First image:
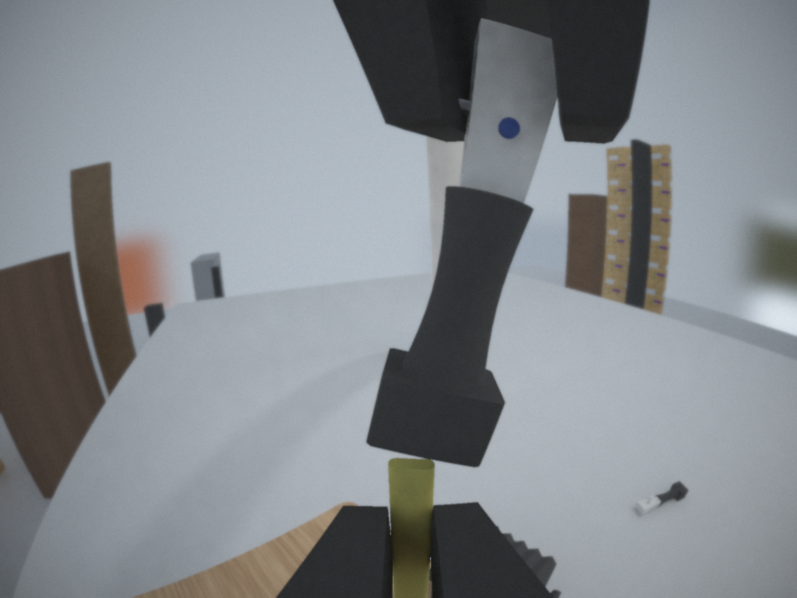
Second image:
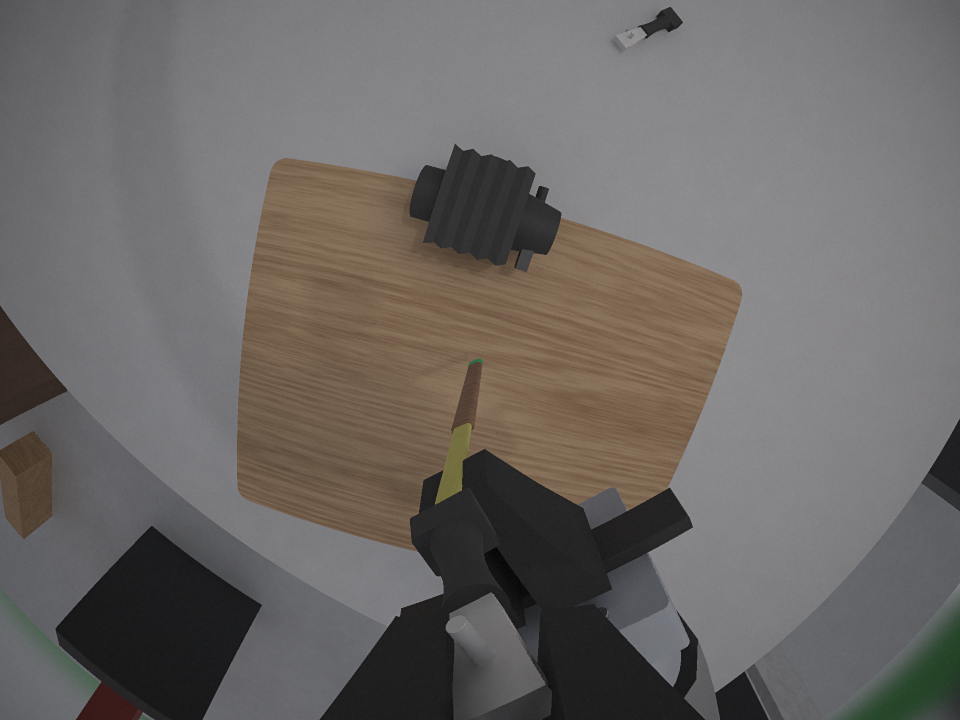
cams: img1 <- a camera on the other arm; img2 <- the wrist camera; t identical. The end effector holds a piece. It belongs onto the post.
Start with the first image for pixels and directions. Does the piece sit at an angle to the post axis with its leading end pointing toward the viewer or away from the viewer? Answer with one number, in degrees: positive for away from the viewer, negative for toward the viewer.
0.7
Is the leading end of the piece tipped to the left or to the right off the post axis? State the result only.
Left
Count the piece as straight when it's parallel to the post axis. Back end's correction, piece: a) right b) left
b
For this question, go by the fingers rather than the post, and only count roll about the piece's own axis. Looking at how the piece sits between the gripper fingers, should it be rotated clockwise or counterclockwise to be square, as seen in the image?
Clockwise
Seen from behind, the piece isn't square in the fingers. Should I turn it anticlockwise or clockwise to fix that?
clockwise
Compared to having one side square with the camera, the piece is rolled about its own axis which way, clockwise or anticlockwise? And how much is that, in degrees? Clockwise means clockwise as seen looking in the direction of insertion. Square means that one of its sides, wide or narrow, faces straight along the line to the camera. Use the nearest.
Anticlockwise, 8.9 degrees
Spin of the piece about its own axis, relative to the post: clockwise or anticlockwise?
Anticlockwise
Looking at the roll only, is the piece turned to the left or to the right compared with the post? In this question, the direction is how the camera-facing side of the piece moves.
Right
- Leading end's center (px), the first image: (423, 436)
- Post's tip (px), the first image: (411, 463)
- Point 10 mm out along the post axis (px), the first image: (411, 403)
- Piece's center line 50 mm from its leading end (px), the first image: (517, 65)
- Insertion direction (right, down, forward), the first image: [0.02, 0.98, 0.18]
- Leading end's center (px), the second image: (450, 521)
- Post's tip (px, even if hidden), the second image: (445, 512)
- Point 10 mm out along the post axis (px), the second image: (440, 537)
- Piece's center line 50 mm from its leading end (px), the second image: (503, 695)
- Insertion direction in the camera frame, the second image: [0.03, -0.20, 0.98]
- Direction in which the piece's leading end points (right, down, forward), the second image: [-0.19, -0.10, 0.98]
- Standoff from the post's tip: 5 mm
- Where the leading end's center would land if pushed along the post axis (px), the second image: (452, 510)
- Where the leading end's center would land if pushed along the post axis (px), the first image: (423, 463)
